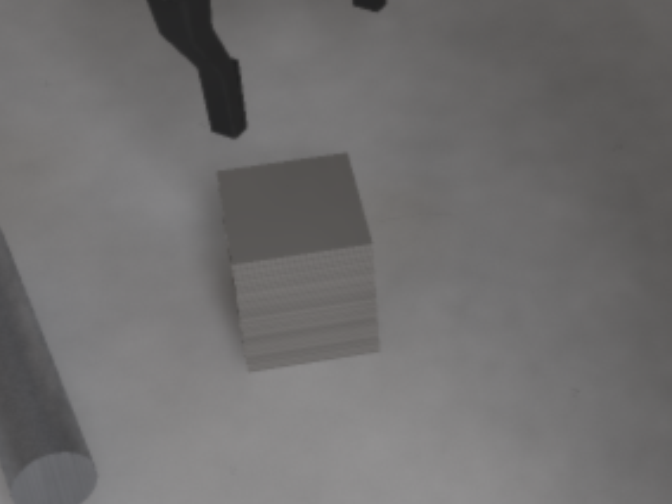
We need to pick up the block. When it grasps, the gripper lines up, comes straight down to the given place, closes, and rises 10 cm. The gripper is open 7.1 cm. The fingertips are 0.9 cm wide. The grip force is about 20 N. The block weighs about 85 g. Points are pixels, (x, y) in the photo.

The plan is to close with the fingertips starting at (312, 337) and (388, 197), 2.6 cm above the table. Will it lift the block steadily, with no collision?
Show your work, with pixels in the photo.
Way in: clear.
The fingers overlap it by 1.9 cm from their tips.
They meet a corner or a slope.
That's too steep for friction to hold.
Answer: No.
